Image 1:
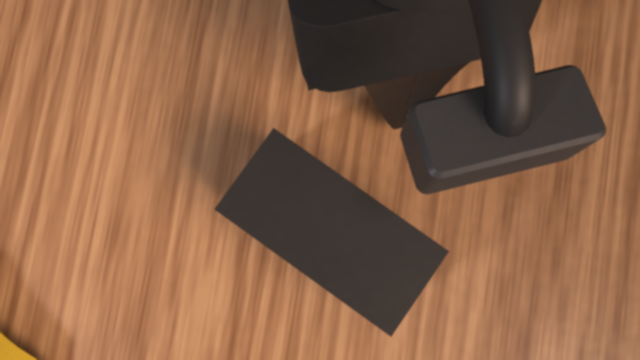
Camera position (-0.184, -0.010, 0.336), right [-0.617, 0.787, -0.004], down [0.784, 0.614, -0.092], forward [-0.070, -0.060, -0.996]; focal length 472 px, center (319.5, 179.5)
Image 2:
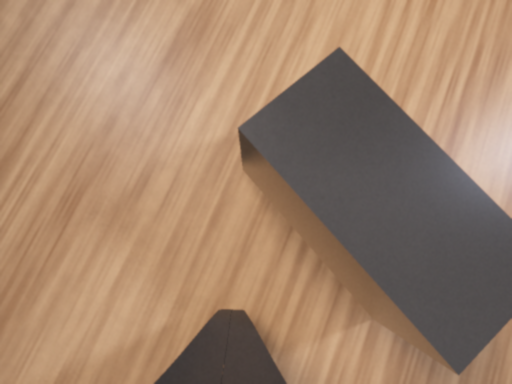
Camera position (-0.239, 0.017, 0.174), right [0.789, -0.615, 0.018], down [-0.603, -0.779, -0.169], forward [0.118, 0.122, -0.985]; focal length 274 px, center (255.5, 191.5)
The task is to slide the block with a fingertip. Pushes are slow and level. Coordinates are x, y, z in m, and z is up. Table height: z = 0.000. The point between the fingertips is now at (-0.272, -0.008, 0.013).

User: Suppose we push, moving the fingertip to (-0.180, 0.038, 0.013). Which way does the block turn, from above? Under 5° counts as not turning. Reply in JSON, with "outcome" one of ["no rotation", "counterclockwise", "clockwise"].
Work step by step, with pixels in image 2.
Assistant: The push goes from (231, 312) to (305, 152).
In image 2, it goes mostly up.
The center of mass is at (359, 205). Projected to the push's height, it's at (344, 209).
The push's line passes left of the center of mass.
Pushing up, left of the center of mass, turns it clockwise.
Answer: {"outcome": "clockwise"}
